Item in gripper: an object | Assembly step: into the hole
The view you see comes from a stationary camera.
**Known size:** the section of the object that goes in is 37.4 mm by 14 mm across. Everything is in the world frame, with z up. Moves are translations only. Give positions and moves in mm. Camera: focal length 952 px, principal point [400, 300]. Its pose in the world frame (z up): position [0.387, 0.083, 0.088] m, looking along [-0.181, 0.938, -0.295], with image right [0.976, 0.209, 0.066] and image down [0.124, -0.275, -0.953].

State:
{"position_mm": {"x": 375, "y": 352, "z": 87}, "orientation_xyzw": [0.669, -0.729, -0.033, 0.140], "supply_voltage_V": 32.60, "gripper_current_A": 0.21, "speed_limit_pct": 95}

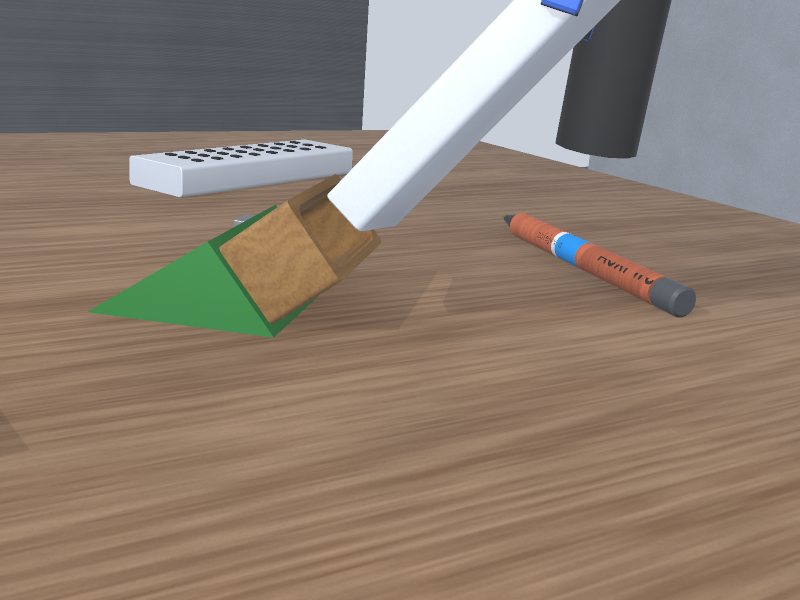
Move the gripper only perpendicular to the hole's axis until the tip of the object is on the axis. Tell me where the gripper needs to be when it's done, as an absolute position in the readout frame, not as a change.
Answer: {"x": 374, "y": 348, "z": 88}
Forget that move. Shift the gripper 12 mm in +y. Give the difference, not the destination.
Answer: {"x": 0, "y": 12, "z": 0}
